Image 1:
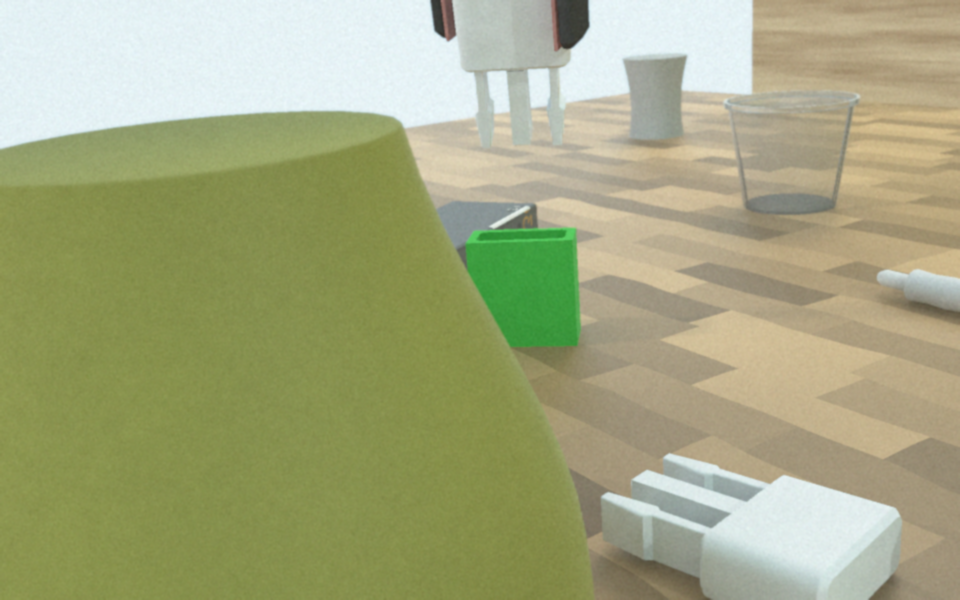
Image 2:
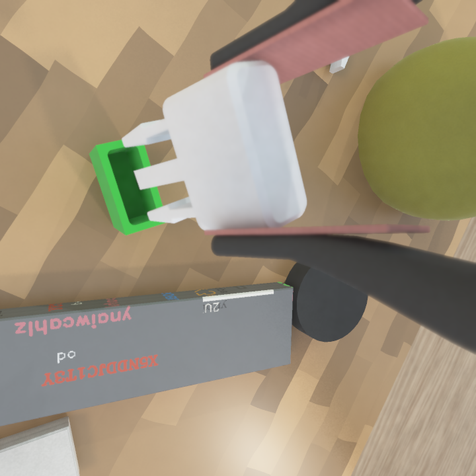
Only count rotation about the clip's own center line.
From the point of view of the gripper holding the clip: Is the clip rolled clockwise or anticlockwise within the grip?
Anticlockwise
